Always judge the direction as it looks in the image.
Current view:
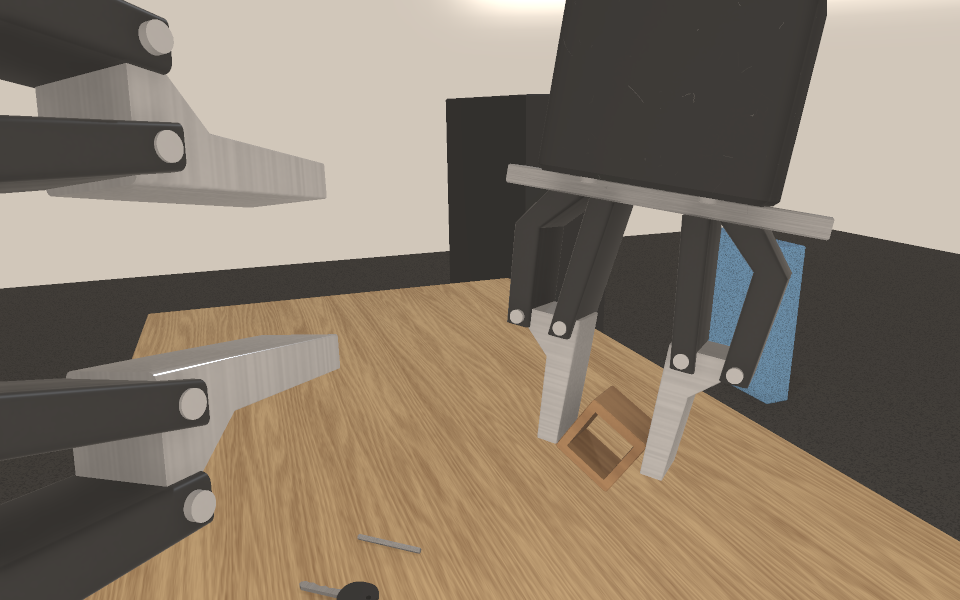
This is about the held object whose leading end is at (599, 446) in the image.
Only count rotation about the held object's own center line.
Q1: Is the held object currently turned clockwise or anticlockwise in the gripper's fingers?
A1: Clockwise
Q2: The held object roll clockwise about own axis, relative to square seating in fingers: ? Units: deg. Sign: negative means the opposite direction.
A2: 26
